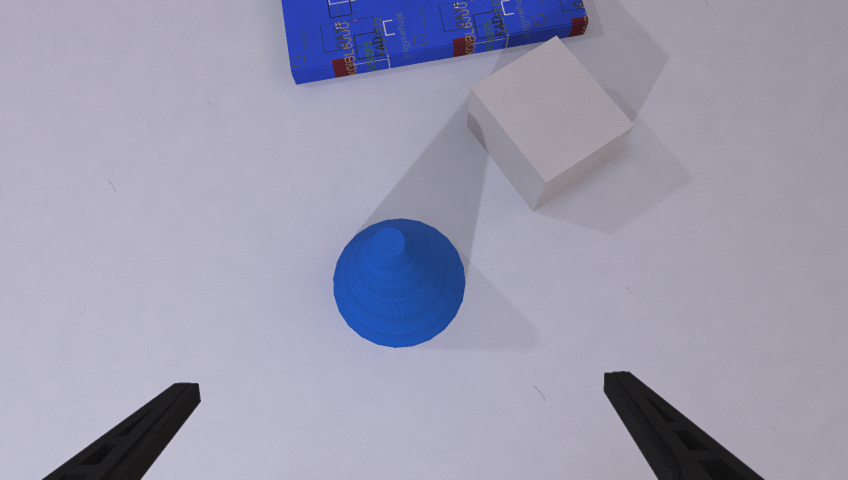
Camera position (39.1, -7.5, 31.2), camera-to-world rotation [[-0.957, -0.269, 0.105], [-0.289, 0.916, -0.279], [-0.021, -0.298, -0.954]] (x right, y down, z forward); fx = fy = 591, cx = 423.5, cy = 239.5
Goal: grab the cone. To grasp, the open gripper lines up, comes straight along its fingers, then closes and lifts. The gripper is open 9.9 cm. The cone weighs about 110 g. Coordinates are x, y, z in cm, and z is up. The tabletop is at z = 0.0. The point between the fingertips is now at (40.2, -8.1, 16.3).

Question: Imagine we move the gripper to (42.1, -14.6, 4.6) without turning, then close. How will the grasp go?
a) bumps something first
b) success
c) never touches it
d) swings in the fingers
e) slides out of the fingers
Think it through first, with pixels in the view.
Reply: Open fingertips: (313, 257) and (524, 251)
Their height above the table: 4.6 cm
Way in: clear.
The fingers overlap it by 2.4 cm from their tips.
Width at the pads: 3.4 cm
Once gripped, the pads press on it about 20° from head-on.
Weight: about 110 g
Center of mass: (396, 271)
The pads can hold that.
Answer: b
